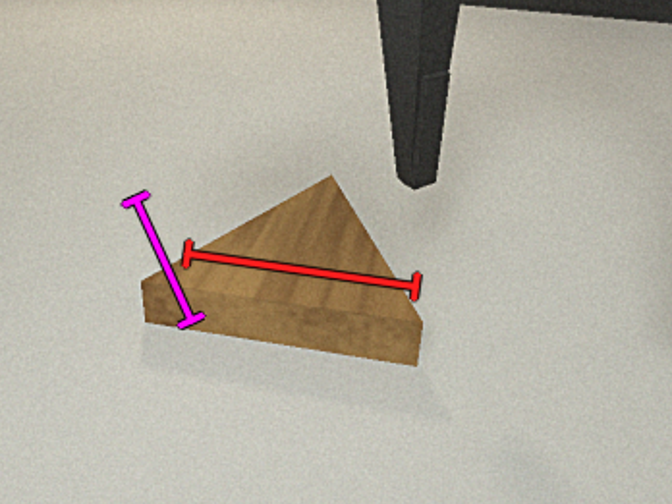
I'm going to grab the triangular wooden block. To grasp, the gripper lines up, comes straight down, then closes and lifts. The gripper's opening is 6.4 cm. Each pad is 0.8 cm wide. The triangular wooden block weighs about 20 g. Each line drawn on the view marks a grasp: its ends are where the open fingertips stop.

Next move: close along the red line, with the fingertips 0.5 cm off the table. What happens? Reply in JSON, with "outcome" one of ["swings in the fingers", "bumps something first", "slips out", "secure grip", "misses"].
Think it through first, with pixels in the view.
Open fingertips: (187, 253) and (415, 286)
Way in: clear.
The fingers overlap it by 0.7 cm from their tips.
Width at the pads: 4.7 cm
Once gripped, the pads press on it about 25° from head-on.
Weight: about 20 g
Center of mass: (297, 267), 0.0 cm horizontally from the middle of where it's gripped
The pads can hold that.
Answer: {"outcome": "secure grip"}
